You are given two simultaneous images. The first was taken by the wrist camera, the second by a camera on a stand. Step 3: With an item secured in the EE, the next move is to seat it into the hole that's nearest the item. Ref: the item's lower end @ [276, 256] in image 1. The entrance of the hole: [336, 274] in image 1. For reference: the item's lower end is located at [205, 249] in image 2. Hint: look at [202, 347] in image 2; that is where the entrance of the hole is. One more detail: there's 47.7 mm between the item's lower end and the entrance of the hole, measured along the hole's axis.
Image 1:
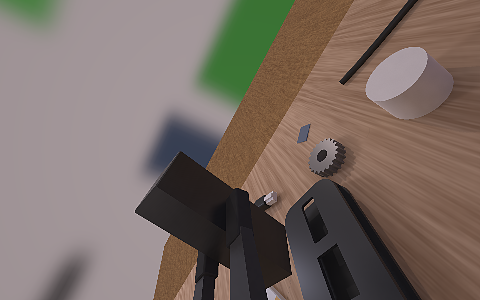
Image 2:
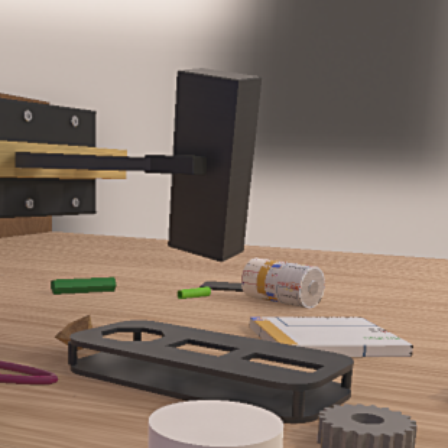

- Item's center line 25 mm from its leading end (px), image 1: [243, 234]
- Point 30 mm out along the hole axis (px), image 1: [300, 263]
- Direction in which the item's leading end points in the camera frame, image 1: [0.76, 0.60, 0.25]
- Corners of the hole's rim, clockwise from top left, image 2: [164, 345], [187, 338], [240, 348], [218, 356]
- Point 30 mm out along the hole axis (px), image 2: [204, 286]
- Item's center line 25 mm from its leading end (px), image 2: [209, 198]
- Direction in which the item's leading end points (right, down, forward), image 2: [-0.07, 0.89, 0.46]
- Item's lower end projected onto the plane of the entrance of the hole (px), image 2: [202, 347]
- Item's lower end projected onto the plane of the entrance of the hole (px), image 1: [336, 274]

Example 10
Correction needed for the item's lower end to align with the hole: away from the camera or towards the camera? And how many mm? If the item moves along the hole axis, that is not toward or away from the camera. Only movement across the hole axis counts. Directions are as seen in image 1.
Away, 0.2 mm

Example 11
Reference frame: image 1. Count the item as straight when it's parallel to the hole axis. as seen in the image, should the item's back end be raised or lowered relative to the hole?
it should be lowered.

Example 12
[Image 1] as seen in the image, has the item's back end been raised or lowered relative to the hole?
it's been raised.

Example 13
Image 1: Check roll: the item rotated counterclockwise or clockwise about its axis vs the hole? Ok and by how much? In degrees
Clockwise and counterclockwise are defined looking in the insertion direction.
Counterclockwise, 1 degree
